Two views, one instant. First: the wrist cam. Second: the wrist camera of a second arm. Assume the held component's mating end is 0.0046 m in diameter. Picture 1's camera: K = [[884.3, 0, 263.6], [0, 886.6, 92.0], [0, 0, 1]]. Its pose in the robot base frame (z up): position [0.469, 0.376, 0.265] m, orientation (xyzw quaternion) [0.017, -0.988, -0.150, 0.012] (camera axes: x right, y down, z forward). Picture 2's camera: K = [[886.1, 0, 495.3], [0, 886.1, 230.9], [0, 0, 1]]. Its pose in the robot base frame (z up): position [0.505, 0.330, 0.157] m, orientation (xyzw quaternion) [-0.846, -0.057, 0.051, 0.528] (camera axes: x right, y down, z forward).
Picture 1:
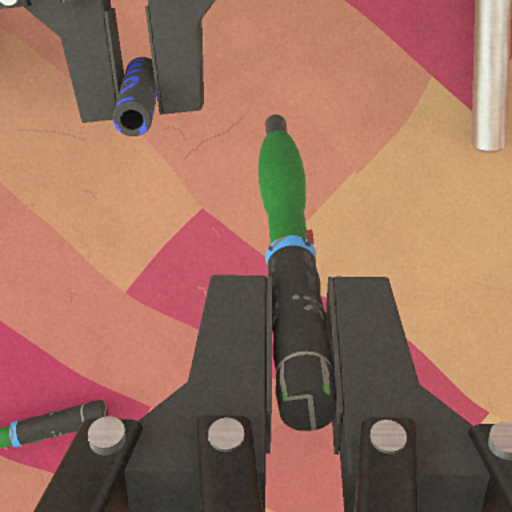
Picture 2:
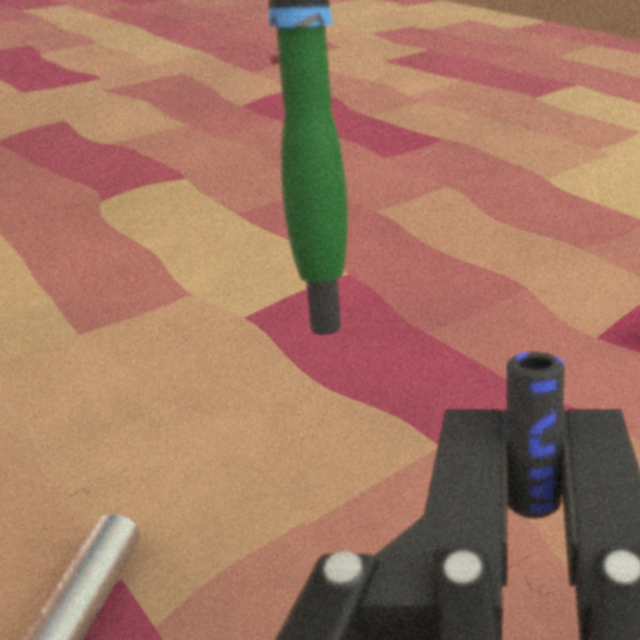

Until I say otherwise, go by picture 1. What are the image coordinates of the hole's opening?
x=131, y=120
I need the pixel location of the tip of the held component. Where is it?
x=275, y=122
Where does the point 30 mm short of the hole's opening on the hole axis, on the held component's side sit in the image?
x=112, y=197
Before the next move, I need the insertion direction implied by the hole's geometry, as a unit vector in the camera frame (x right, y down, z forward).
[-0.01, -0.46, 0.89]
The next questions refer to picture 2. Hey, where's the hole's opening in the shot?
x=535, y=362
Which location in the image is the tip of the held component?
x=326, y=330
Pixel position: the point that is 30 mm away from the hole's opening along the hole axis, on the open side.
x=538, y=163
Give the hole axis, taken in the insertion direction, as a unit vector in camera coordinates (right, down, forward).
[0.00, 0.96, 0.28]
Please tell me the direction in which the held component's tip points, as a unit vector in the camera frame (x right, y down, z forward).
[0.03, 0.97, 0.25]
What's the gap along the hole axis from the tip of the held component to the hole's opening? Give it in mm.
4.3 mm
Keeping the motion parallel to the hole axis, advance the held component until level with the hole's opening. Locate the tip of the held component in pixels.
x=327, y=357
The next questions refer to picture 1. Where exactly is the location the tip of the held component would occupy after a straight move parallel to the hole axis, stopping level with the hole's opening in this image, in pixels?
x=274, y=112
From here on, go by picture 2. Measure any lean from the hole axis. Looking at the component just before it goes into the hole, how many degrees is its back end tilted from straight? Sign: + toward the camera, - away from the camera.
-2°
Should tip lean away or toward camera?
away
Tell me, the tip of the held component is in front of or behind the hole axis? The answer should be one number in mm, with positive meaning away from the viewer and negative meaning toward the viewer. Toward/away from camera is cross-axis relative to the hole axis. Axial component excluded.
4.3
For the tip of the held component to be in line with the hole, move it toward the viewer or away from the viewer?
toward
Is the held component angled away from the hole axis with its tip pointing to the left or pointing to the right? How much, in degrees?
right, 2 degrees
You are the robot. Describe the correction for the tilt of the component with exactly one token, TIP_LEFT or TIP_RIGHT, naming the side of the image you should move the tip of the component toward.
TIP_LEFT
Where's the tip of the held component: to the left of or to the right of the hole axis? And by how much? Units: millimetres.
left, 30.9 mm
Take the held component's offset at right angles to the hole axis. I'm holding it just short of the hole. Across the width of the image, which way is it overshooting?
To the left.
